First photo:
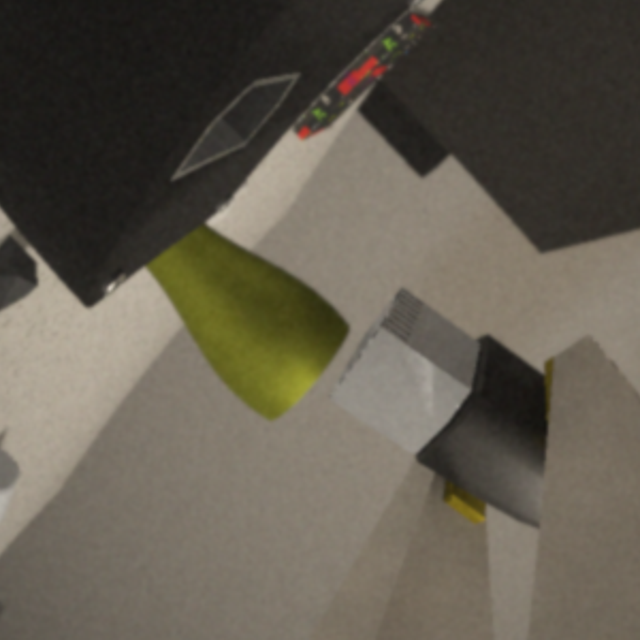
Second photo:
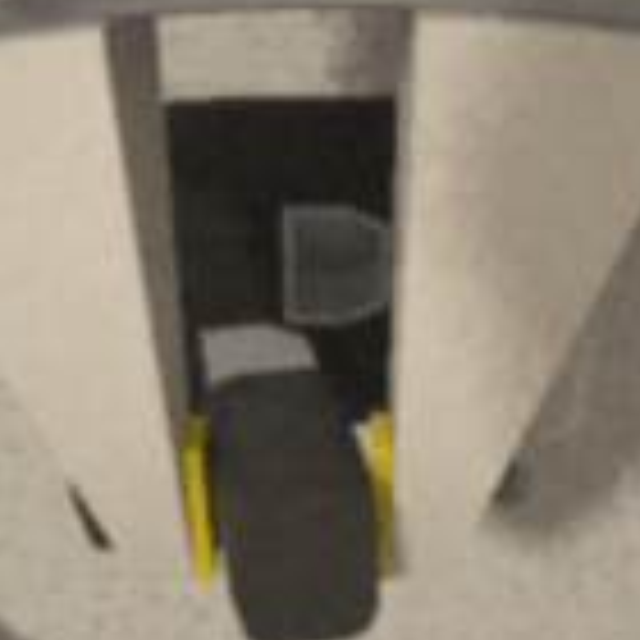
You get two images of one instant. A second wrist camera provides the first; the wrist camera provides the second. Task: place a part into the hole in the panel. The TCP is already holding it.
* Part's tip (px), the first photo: [368, 335]
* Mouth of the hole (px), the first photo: [243, 119]
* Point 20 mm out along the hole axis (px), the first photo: [348, 226]
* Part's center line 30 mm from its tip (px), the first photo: [530, 445]
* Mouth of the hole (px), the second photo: [336, 266]
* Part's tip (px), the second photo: [257, 384]
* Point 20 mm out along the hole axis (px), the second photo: [336, 332]
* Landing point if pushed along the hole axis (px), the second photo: [269, 267]
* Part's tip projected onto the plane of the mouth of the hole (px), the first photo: [202, 172]
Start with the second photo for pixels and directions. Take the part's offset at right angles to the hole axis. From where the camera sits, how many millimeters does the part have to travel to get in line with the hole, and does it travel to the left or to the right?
9.9 mm, to the right
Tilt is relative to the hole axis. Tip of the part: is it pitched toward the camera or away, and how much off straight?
Away, 3.8°
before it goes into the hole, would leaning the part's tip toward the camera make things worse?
no
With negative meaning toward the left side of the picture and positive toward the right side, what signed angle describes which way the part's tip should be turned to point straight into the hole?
+10.5°
